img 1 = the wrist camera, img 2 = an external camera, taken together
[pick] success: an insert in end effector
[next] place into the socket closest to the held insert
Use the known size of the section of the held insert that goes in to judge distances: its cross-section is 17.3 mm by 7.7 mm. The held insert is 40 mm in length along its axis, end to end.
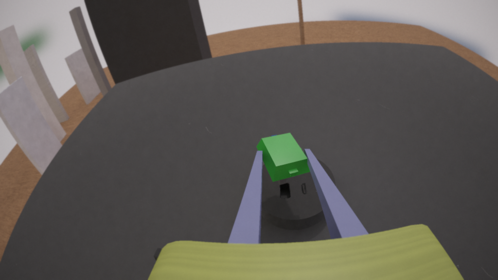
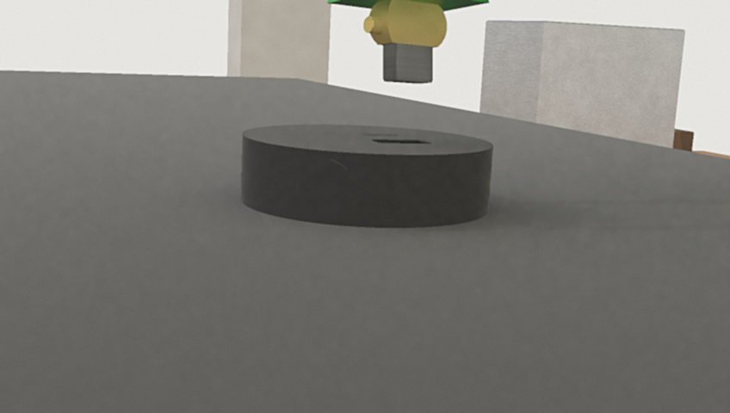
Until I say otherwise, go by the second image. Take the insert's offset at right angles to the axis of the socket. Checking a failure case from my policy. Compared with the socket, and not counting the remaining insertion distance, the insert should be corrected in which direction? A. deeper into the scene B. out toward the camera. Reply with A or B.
A
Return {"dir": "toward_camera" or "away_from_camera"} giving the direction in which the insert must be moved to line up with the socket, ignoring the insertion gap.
{"dir": "away_from_camera"}
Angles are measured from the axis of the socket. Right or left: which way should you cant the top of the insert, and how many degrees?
Right, 3 degrees
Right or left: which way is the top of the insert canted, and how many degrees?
Left, 3 degrees
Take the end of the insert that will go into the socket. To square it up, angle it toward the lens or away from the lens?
Away from the lens
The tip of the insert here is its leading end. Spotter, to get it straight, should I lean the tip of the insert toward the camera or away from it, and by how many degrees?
Away from the camera, 8°
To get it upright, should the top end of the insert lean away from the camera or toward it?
toward
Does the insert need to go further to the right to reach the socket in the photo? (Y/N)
N
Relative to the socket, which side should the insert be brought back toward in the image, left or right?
Left
